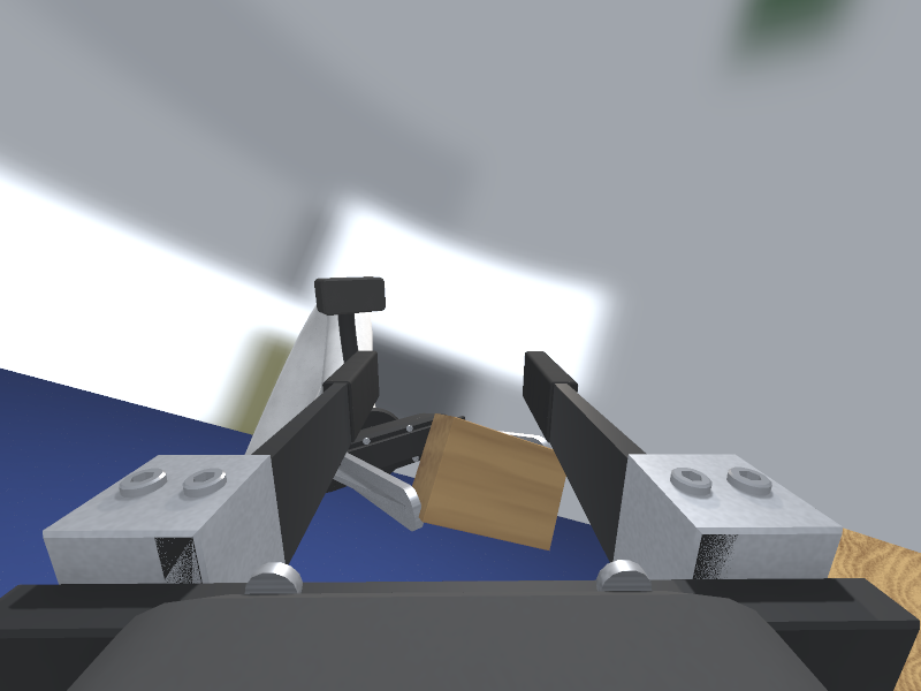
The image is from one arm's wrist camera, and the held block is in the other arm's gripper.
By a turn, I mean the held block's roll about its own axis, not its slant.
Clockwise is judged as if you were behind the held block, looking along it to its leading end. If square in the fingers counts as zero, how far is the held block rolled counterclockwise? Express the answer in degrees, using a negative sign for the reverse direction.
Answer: 31
